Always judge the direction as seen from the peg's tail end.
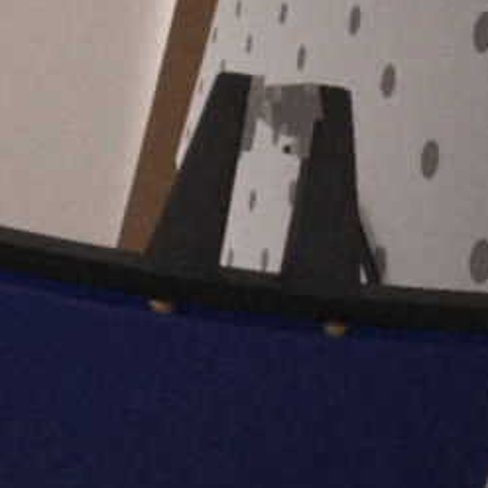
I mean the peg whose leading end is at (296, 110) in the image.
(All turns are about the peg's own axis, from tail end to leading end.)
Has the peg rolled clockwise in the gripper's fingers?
yes
